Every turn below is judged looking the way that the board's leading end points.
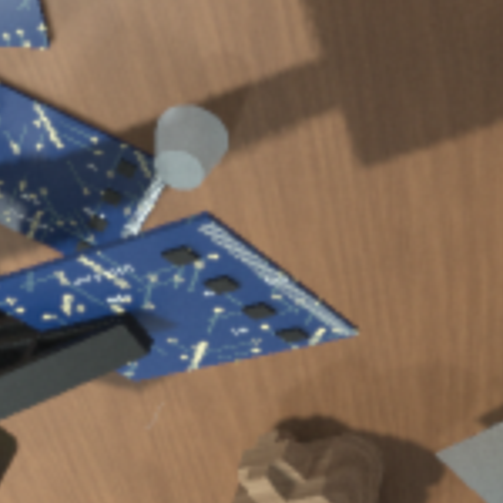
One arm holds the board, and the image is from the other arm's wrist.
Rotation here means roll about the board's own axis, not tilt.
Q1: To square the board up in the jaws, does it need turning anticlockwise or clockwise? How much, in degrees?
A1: Anticlockwise, 19°
